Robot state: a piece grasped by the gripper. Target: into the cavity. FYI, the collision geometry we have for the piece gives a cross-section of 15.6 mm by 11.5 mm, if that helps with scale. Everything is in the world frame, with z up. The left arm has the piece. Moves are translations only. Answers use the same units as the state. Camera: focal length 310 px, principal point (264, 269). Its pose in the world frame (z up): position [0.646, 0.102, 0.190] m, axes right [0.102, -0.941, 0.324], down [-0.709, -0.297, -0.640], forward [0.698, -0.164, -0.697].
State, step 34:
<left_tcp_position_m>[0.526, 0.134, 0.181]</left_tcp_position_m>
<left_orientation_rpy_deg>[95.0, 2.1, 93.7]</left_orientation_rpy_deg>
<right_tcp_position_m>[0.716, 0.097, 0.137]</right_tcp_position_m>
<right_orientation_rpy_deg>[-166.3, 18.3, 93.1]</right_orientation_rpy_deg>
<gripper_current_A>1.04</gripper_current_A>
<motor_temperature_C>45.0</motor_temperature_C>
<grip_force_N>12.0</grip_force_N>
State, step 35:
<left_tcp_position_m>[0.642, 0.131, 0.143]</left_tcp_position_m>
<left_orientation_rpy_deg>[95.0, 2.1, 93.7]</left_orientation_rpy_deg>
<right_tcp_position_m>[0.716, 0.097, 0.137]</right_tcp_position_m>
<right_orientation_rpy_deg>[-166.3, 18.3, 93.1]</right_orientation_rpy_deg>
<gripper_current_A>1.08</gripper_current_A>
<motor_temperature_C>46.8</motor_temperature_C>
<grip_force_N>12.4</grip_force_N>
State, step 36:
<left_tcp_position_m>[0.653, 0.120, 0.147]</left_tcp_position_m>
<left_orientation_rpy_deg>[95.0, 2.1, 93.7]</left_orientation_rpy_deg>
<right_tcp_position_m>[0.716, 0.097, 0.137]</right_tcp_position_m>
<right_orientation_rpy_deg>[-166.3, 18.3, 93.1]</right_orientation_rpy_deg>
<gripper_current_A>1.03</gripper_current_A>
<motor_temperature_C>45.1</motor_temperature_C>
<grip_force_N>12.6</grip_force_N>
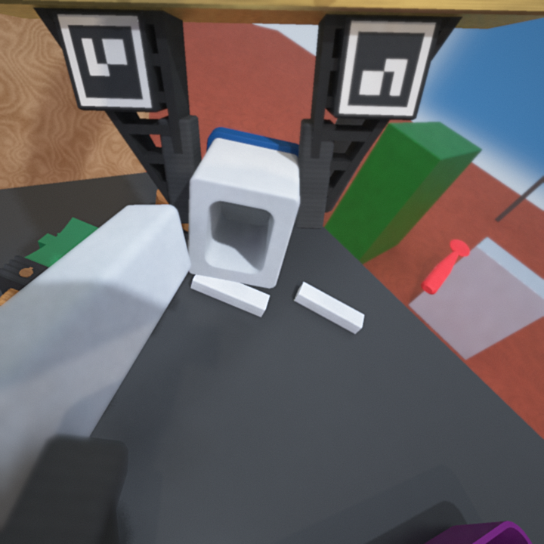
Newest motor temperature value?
45.1 C
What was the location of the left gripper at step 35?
[0.642, 0.131, 0.143]
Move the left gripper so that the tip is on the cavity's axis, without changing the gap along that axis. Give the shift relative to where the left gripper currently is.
[0.000, -0.016, 0.003]
